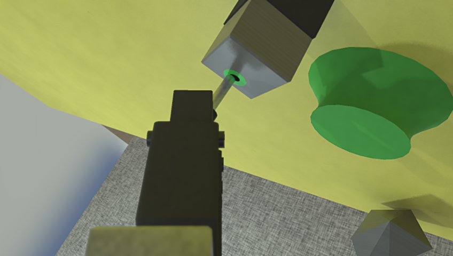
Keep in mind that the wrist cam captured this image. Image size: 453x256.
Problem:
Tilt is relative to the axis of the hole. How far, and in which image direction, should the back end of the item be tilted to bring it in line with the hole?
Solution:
3° to the right

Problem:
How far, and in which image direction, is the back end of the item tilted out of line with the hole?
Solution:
3° to the left

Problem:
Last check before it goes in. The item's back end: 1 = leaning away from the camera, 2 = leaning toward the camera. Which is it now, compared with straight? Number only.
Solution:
2

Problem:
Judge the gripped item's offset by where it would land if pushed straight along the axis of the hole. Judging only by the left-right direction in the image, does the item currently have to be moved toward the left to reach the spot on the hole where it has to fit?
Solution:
No

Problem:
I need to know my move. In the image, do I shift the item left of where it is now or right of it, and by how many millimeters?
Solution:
Right of it, 1.2 mm

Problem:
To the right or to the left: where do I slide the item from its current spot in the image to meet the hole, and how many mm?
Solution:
To the right, 1.2 mm
